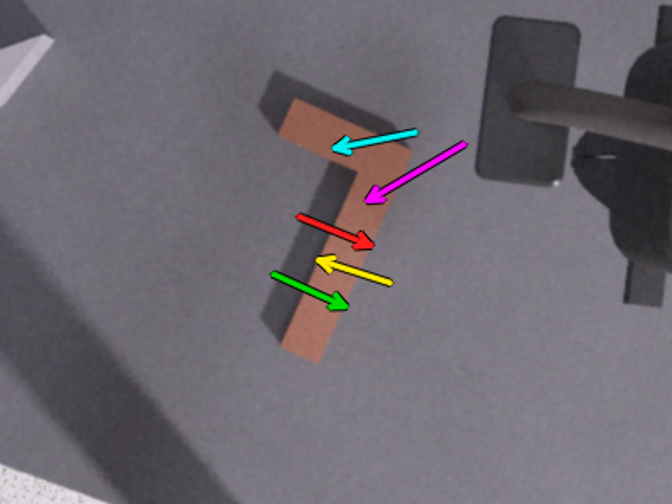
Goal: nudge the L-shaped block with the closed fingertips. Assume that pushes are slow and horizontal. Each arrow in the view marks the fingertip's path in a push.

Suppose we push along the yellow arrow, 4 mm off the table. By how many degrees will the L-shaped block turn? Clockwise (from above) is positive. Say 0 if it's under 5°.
20
